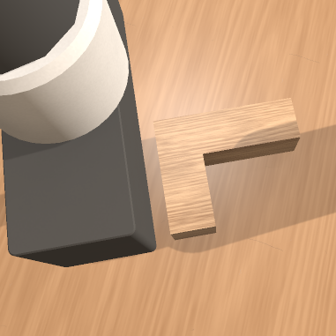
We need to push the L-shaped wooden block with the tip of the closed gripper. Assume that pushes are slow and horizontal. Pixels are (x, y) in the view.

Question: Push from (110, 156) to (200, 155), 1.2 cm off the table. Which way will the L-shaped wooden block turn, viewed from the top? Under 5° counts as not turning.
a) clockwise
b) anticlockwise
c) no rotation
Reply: c
